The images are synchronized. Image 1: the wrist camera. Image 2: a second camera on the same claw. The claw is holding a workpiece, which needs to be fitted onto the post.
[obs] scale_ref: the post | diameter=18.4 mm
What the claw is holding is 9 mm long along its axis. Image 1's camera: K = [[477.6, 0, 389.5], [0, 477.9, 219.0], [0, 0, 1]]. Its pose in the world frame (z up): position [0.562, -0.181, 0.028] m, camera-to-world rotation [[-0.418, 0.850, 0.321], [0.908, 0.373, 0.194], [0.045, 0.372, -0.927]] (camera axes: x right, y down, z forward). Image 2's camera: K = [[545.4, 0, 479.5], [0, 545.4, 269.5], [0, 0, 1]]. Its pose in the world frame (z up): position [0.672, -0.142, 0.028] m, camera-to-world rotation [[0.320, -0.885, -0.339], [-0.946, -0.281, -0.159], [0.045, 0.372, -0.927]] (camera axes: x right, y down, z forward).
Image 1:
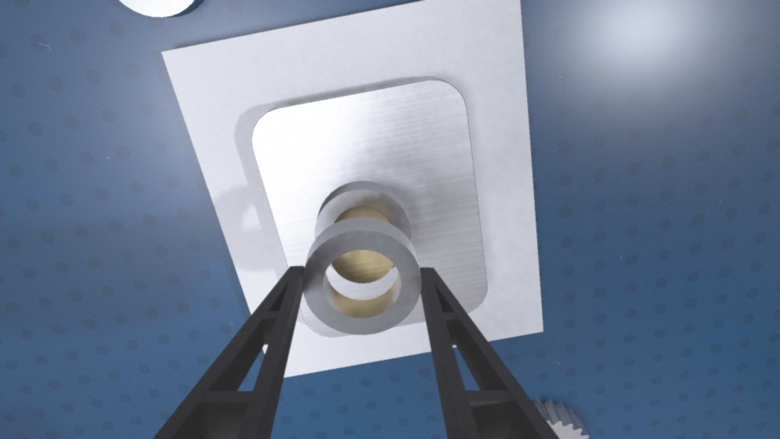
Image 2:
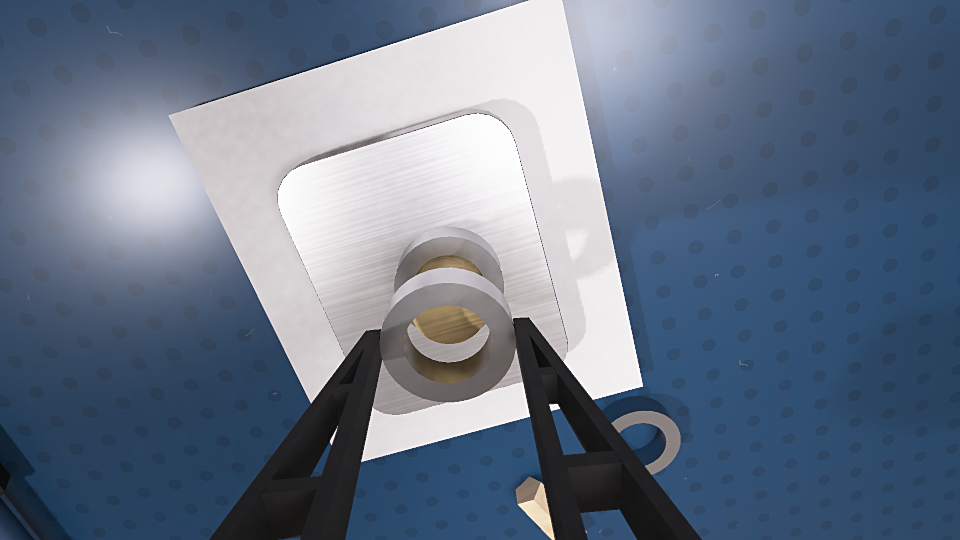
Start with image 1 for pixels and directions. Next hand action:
It's lined up and straight, so push it straight on.
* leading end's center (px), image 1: (362, 268)
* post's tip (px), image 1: (362, 254)
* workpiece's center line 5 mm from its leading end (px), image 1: (362, 277)
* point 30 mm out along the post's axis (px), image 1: (361, 314)
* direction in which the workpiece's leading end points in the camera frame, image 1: [-0.05, -0.37, 0.93]
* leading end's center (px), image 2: (448, 326)
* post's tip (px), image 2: (449, 310)
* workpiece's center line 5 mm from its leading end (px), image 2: (448, 337)
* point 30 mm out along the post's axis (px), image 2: (447, 379)
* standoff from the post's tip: 8 mm
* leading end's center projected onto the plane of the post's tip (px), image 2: (449, 310)
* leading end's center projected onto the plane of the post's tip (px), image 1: (362, 254)
